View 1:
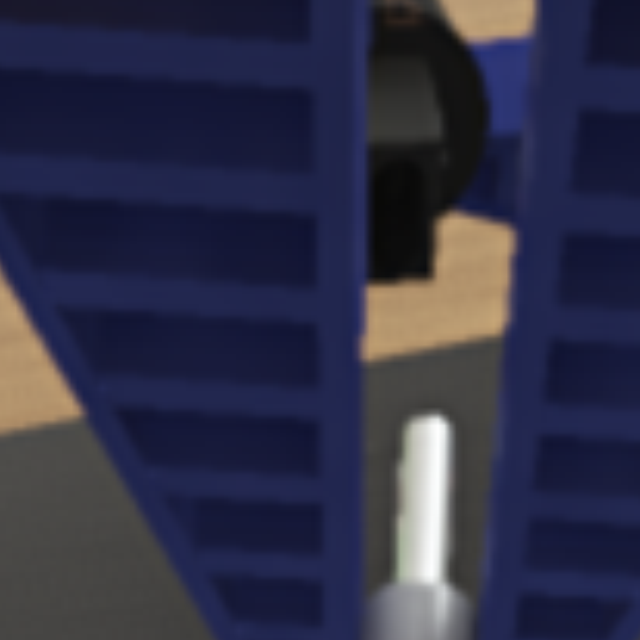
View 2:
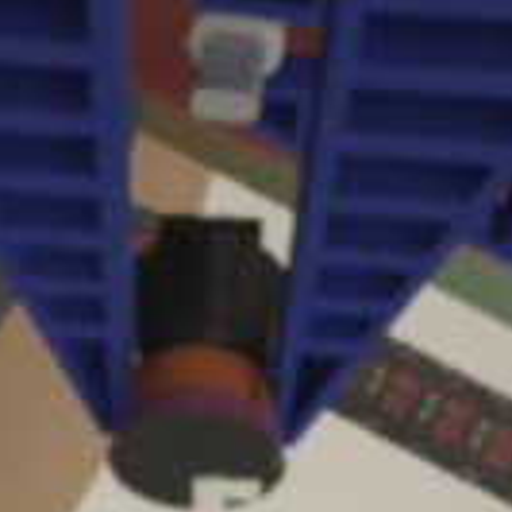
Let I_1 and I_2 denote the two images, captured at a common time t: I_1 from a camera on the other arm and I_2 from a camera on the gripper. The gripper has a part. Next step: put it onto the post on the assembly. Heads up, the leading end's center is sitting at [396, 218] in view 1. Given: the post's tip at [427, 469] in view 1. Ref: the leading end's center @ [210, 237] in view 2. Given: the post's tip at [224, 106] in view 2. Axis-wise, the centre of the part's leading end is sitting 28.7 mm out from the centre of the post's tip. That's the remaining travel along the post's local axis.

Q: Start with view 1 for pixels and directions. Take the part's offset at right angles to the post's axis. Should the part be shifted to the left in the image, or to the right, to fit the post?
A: It should be shifted to the right.
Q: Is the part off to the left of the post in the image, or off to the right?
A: It's off to the left.
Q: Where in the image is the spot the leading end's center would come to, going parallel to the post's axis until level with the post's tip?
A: [381, 458]
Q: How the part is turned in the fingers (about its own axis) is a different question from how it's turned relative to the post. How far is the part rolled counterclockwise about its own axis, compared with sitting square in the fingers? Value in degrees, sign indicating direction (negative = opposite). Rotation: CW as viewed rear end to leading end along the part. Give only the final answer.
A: 1
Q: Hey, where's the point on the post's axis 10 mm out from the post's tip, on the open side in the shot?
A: [431, 382]
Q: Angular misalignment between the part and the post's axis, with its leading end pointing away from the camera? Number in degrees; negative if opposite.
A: 3
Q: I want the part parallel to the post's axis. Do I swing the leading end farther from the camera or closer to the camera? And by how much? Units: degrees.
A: 3 degrees closer
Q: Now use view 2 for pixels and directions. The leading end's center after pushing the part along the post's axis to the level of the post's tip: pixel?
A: [227, 133]
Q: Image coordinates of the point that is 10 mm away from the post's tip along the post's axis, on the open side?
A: [219, 139]
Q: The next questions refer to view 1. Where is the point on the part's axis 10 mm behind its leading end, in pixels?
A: [378, 134]
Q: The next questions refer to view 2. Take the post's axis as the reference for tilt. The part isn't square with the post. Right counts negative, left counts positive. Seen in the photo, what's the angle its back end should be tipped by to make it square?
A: 4°
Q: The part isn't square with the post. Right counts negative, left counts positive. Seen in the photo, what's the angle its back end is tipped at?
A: -4°
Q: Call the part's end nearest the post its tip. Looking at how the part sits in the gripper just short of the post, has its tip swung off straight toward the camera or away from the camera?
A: Its tip has swung 12° toward the camera.
